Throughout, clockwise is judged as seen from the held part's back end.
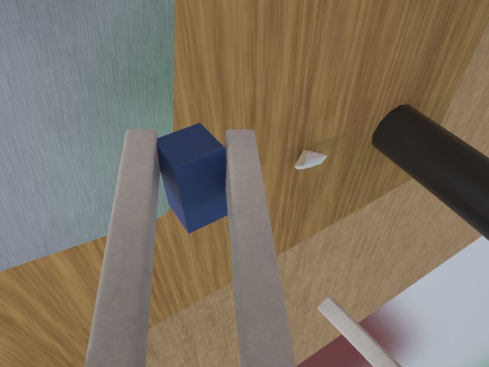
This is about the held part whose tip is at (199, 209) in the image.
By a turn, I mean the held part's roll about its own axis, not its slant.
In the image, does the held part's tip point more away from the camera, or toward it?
away
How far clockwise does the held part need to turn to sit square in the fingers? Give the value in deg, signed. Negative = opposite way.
26
